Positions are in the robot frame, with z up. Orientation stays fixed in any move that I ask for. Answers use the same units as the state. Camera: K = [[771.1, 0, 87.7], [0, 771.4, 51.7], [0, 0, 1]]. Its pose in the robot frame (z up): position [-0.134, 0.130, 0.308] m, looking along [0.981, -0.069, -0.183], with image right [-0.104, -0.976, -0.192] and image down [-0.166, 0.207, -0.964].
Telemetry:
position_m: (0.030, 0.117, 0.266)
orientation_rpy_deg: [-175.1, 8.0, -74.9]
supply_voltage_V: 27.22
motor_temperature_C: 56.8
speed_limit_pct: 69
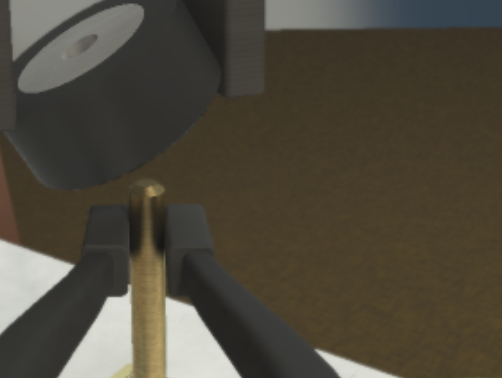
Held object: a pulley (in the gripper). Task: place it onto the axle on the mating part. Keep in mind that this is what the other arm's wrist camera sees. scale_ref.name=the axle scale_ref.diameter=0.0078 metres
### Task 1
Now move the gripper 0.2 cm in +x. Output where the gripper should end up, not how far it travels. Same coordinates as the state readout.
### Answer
(0.032, 0.117, 0.266)
